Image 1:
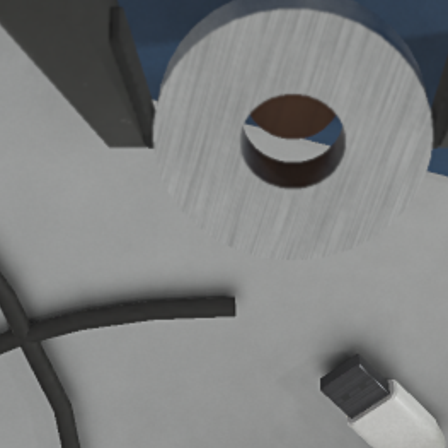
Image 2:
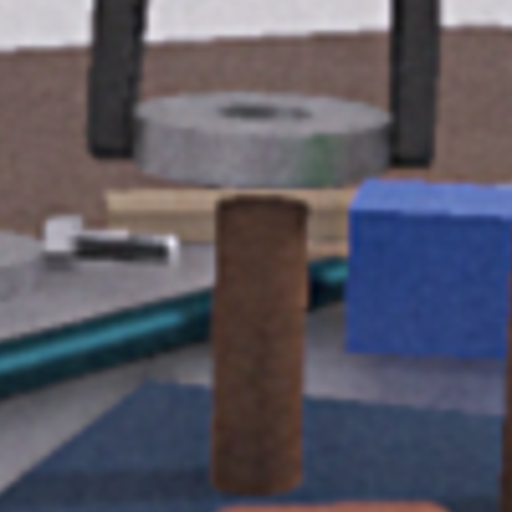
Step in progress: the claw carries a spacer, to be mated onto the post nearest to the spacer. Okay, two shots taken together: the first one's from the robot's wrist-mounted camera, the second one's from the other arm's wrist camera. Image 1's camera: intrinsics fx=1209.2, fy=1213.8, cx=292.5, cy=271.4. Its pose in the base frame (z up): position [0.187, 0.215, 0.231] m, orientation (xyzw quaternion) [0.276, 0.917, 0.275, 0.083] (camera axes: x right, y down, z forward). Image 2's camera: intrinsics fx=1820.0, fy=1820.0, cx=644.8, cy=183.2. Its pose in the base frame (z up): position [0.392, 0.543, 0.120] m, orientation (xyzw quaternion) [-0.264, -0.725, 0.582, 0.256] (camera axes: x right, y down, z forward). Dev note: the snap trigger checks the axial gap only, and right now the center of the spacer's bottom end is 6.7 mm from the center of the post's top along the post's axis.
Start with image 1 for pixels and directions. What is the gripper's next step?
It's lined up and straight, so guide it straight on.
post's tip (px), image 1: [293, 96]
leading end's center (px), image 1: [292, 116]
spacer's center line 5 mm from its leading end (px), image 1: [292, 131]
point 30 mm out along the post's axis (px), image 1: [293, 189]
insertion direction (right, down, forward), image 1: [0.00, -0.55, 0.84]
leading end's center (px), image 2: [263, 164]
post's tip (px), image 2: [262, 203]
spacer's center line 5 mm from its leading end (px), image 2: [263, 134]
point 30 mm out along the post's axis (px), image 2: [266, 24]
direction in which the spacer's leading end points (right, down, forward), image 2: [-0.06, 0.98, 0.19]
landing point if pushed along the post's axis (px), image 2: [262, 203]
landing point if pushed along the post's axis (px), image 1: [292, 97]
